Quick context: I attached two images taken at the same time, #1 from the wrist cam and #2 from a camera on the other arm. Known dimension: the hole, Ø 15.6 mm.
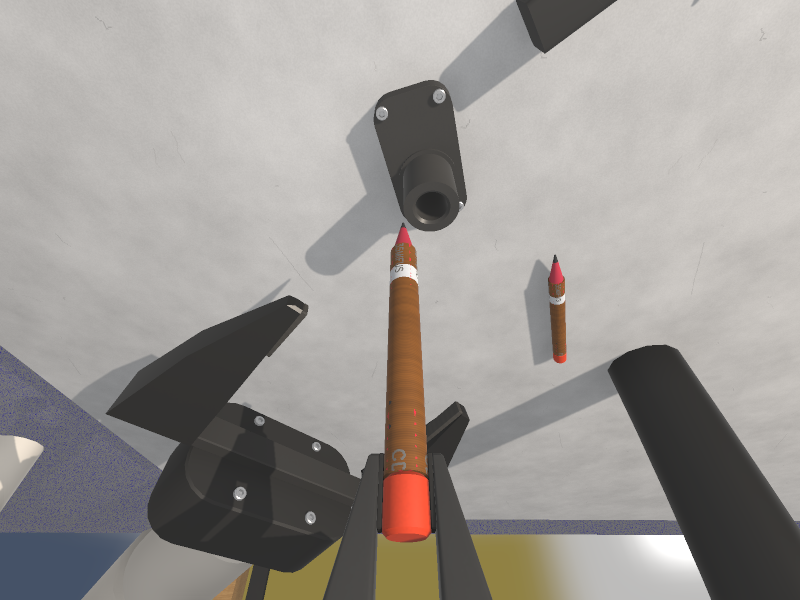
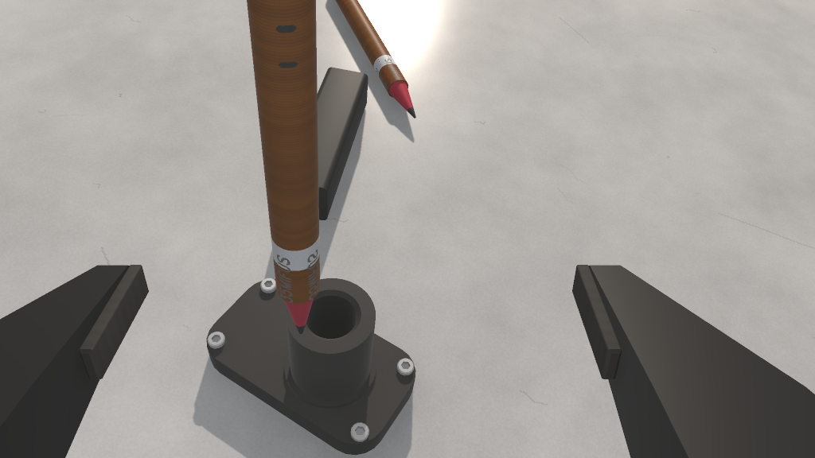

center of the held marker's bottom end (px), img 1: (403,223)
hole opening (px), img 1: (431,208)
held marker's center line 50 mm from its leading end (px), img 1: (404,298)
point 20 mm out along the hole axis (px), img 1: (434,231)
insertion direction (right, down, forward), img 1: [0.00, -0.71, 0.71]
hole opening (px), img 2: (331,314)
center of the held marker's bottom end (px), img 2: (301,332)
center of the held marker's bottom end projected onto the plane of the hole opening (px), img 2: (301,347)
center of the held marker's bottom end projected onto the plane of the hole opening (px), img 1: (403,214)

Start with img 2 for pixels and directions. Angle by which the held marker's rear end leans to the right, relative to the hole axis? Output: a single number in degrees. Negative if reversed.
0.0

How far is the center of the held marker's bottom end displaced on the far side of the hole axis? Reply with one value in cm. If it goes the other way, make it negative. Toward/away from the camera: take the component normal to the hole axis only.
-1.09

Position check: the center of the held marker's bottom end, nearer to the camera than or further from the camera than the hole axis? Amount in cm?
nearer, 1.09 cm

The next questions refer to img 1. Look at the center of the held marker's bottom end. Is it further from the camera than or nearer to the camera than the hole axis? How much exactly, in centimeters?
further, 0.21 cm

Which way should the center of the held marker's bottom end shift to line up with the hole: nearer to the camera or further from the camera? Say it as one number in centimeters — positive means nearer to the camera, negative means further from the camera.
0.21
